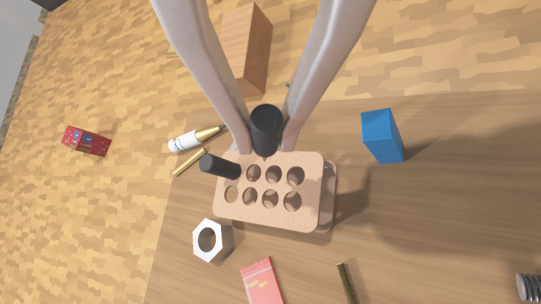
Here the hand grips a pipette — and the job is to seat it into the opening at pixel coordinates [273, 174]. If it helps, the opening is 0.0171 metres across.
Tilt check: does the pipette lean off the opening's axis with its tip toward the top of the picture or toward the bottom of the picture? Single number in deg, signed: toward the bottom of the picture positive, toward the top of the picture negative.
14
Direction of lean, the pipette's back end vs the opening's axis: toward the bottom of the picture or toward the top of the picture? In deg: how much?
Up, 14 degrees
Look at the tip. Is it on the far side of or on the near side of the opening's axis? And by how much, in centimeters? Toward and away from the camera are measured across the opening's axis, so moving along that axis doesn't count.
Near side, 1.2 cm
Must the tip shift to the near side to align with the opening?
No
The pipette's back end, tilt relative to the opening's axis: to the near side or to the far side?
Near side
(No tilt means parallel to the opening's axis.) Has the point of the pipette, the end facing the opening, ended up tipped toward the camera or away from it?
Away from it
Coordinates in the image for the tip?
(264, 160)
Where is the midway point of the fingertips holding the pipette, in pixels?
(265, 142)
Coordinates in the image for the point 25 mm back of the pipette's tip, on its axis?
(264, 150)
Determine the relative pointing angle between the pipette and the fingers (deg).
14 degrees
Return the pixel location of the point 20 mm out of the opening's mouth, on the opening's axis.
(261, 169)
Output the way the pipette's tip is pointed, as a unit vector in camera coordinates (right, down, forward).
[-0.02, 0.31, 0.95]
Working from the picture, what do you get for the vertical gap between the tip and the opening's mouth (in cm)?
4.0 cm
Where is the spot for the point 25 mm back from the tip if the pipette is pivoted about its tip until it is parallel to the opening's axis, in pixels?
(245, 151)
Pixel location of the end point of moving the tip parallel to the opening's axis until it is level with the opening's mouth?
(288, 170)
